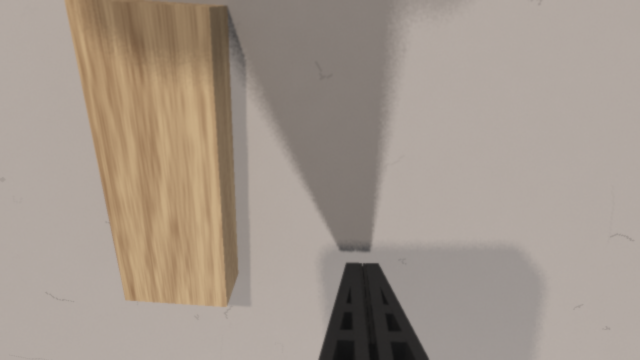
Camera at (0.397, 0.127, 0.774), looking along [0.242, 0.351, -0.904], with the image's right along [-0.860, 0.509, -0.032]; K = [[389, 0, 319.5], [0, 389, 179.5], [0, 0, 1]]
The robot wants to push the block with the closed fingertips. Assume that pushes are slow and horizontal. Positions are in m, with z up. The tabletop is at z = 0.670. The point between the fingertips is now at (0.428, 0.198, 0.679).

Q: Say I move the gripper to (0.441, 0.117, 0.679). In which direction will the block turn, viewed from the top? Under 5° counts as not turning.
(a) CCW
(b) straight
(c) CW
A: a

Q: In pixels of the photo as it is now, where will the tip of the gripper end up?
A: (152, 60)
